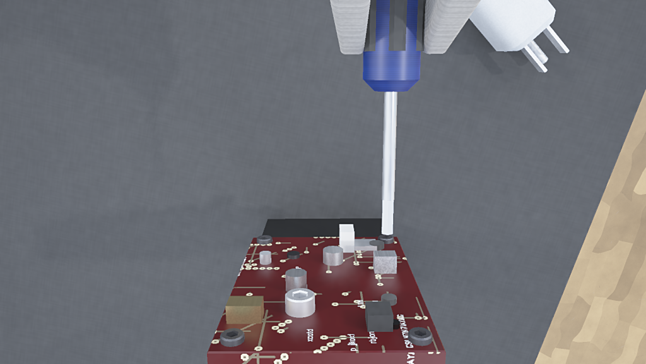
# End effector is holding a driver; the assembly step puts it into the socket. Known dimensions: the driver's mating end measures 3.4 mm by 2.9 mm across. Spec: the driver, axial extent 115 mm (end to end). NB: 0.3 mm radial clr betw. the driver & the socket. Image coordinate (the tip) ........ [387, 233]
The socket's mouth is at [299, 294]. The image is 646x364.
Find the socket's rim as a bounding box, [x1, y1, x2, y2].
[293, 291, 306, 297]
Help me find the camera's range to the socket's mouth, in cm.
14.7 cm
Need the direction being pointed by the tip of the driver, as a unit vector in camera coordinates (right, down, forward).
[0.01, 0.97, 0.24]
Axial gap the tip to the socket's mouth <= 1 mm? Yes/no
no
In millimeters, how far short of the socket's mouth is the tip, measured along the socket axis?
18.4 mm
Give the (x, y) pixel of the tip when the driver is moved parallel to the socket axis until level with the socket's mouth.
[385, 293]
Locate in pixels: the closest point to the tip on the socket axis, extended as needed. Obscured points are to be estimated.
[298, 234]
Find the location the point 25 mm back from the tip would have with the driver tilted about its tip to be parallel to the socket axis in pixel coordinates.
[389, 145]
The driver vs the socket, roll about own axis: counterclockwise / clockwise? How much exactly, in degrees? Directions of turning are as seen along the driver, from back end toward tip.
Unclear from this view: probably between 24° clockwise and 15° counterclockwise. I'd look again from closer, or from another side.
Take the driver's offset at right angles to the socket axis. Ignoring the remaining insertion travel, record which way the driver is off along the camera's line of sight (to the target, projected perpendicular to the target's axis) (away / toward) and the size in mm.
Away, 1.2 mm
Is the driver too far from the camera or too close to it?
Too far from the camera, by 1.2 mm.
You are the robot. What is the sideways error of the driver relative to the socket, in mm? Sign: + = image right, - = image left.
+24.9 mm
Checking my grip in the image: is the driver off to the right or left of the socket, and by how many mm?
Right, 24.9 mm
